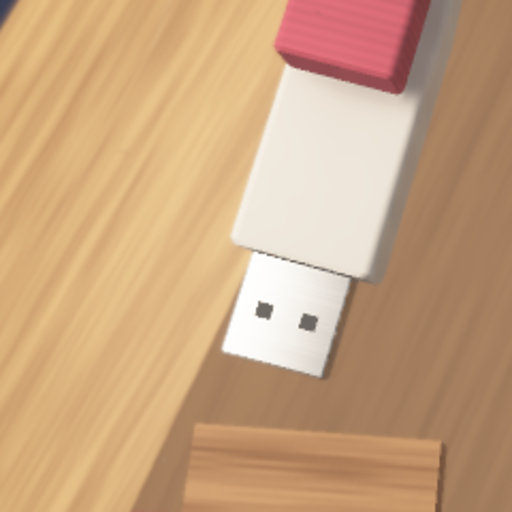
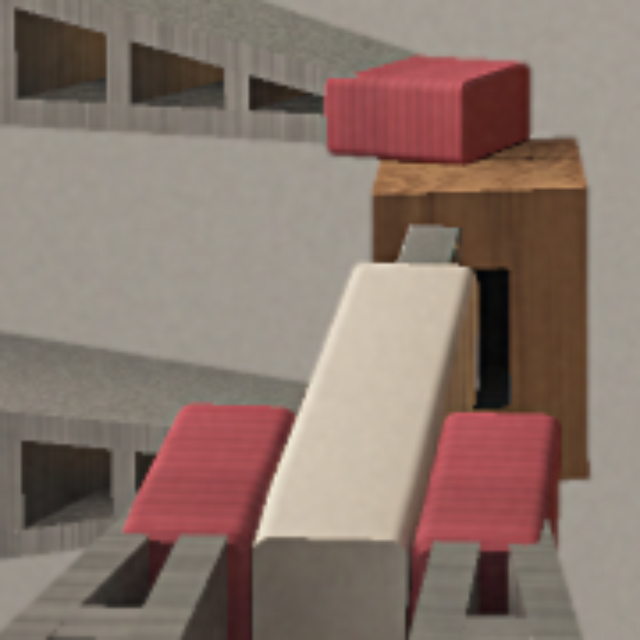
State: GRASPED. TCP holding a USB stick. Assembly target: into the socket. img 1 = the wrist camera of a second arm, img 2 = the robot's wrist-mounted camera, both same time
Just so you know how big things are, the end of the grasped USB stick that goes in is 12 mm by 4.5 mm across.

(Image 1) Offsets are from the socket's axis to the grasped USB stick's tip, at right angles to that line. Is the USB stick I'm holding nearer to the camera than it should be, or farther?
It's nearer than it should be.
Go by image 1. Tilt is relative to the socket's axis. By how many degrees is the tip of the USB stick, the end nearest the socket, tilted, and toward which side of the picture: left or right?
9.9° to the left
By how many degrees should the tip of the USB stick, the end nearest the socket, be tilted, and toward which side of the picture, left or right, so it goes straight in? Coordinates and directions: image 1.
9.9° to the right
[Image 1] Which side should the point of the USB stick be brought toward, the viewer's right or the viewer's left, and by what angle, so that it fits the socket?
The viewer's right, 9.9°
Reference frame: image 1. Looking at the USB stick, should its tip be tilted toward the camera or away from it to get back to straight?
toward
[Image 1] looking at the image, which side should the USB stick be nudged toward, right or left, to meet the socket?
right
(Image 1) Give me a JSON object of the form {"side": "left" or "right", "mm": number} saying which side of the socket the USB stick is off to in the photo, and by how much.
{"side": "left", "mm": 7.1}
